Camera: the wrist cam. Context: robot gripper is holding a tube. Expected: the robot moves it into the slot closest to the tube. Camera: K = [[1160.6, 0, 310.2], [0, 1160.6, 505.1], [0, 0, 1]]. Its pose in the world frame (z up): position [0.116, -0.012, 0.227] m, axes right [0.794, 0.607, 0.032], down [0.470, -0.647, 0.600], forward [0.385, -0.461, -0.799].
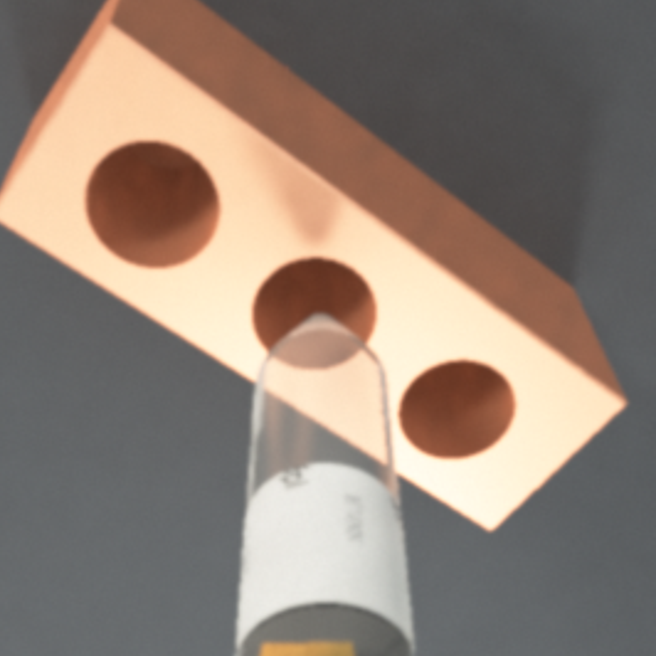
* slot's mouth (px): (314, 315)
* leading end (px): (320, 327)
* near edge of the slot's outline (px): (309, 257)
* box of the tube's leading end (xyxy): [305, 313, 336, 340]
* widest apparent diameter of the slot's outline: 126 px
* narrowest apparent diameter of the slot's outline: 113 px
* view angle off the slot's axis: 28°
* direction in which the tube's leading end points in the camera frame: [0.00, -0.62, 0.78]
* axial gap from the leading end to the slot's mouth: 11.5 mm
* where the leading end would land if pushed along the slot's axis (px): (318, 295)

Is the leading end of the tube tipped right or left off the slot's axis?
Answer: right

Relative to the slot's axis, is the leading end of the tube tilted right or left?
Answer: right

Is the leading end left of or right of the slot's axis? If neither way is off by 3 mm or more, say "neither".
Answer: neither

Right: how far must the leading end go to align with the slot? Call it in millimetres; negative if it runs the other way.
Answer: -0.9

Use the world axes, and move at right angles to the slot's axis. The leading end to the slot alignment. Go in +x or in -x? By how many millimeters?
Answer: +x, 1.8 mm

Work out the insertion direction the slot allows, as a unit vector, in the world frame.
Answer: [0.00, 0.00, -1.00]

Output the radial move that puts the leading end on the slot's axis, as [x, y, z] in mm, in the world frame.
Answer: [1.8, -3.4, 0.0]

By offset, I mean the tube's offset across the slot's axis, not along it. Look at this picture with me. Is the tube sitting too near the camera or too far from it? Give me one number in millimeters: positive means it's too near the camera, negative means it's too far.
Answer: +3.8 mm

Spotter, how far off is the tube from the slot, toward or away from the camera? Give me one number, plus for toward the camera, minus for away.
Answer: +3.8 mm

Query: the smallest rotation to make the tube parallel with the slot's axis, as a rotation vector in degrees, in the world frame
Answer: [-2, 0, 0]

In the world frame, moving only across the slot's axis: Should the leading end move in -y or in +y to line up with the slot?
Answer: -y

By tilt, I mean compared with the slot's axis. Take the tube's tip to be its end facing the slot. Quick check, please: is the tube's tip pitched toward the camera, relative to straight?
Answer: Yes
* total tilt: 3°
